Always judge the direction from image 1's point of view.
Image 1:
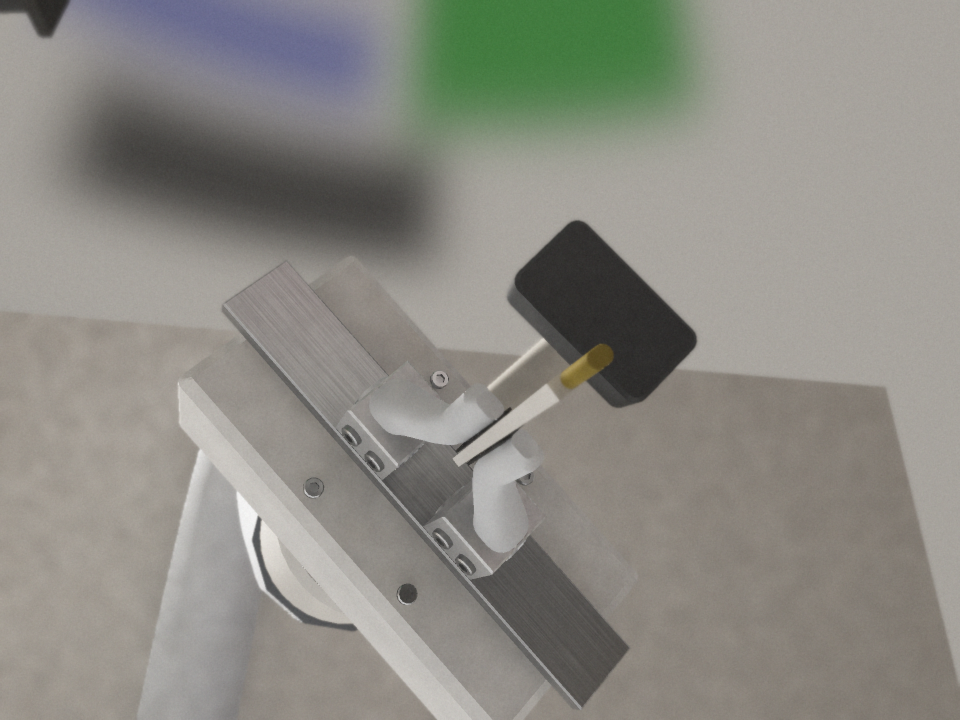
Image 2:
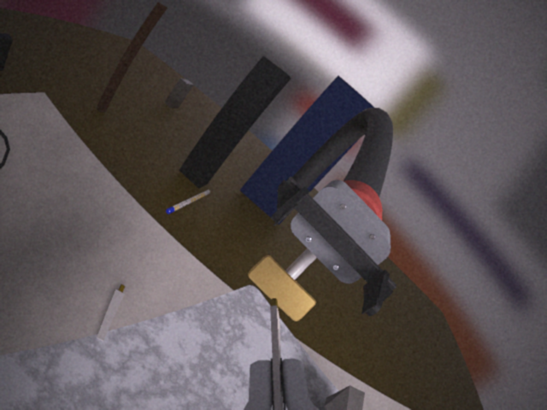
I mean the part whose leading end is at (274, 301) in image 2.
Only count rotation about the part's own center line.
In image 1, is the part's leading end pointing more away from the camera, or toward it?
toward
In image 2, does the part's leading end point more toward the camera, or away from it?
away
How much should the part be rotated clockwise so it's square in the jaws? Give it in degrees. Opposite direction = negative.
-5.6
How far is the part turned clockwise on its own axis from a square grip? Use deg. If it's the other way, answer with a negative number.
5.6
